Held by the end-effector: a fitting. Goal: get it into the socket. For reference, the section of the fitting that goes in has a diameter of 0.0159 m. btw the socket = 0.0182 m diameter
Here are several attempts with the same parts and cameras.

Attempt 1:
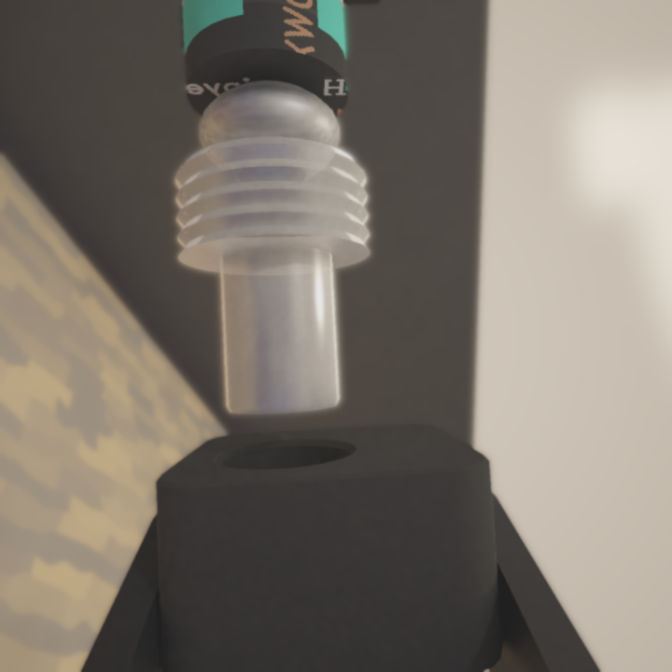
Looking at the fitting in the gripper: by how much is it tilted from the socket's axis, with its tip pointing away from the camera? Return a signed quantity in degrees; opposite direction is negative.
0

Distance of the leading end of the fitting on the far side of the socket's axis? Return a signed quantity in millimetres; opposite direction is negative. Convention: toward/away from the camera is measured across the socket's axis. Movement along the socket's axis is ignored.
0.0

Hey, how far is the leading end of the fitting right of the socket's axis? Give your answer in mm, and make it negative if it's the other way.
0.0

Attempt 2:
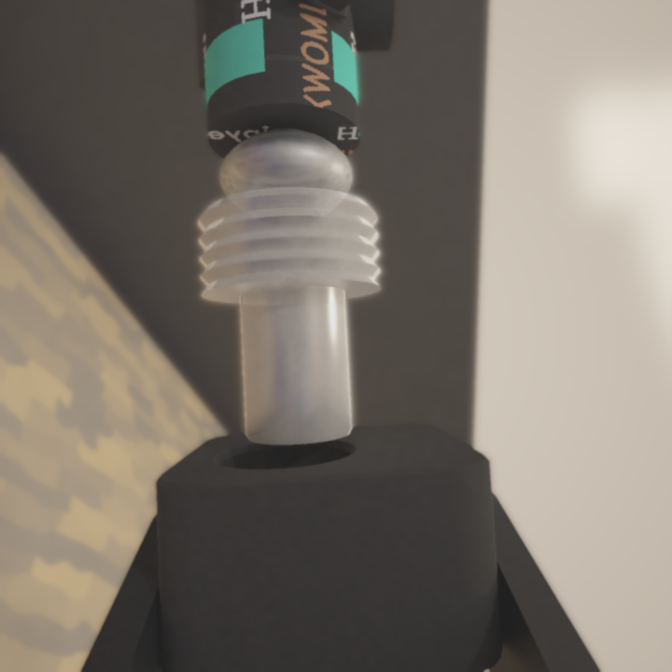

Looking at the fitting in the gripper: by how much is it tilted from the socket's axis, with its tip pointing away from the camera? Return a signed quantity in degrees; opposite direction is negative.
0

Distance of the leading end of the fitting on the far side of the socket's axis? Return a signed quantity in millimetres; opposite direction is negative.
+4.0

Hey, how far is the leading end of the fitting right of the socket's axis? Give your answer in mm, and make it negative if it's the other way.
+2.1

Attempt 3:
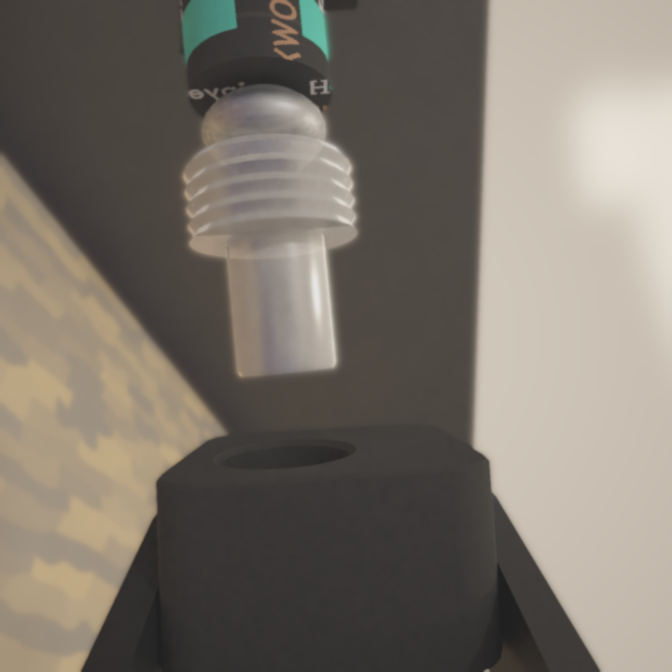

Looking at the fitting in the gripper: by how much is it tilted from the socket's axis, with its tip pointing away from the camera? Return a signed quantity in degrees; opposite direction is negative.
+1

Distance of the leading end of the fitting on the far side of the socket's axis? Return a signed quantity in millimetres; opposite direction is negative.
+9.1

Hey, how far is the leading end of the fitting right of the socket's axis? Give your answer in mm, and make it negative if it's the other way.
+0.8

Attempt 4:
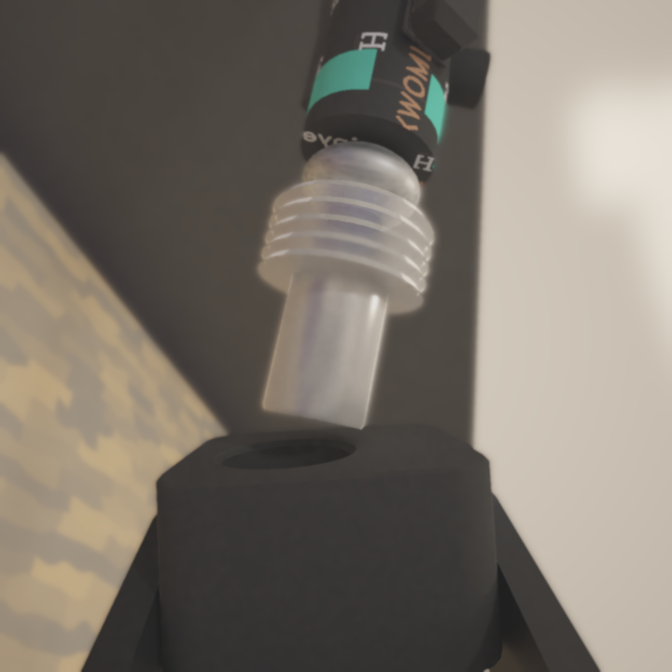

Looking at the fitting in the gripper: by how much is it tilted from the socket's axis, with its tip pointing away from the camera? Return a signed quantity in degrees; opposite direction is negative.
-8

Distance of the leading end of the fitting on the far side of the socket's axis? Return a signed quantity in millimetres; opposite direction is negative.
+4.9

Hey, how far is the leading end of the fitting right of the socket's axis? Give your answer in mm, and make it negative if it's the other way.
+4.1

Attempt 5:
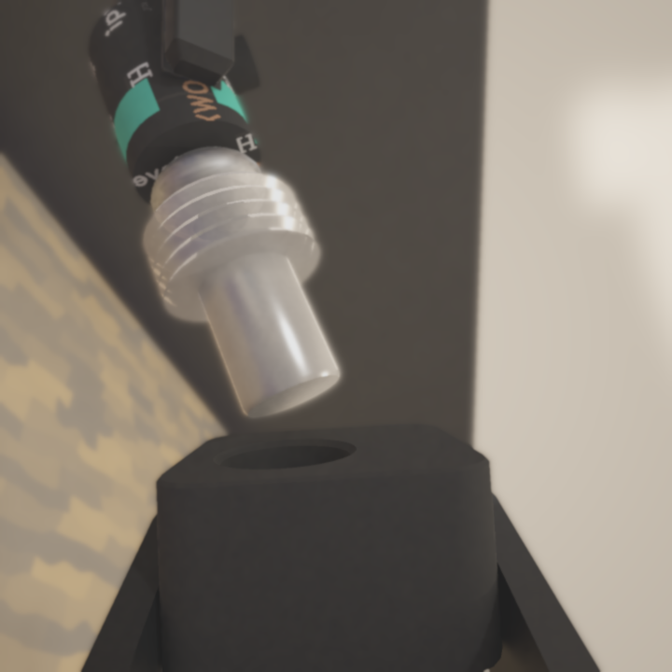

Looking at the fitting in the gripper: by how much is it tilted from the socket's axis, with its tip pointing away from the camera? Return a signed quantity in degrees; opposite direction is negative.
-17

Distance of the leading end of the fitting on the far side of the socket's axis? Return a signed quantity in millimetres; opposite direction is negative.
+5.4

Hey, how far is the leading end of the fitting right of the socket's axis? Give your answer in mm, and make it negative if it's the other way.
+1.6
